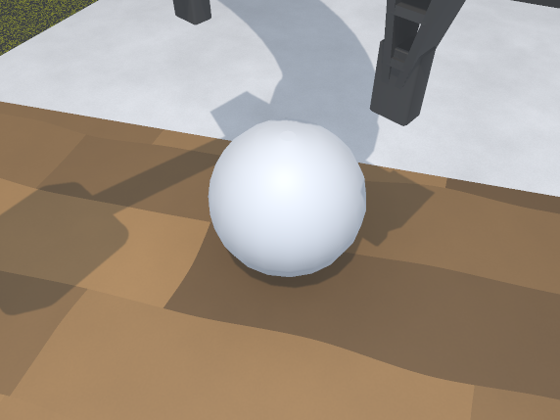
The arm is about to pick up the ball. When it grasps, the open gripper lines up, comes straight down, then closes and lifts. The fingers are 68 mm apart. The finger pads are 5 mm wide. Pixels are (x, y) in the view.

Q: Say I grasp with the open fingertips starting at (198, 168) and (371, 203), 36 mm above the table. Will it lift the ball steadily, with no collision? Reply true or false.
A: true
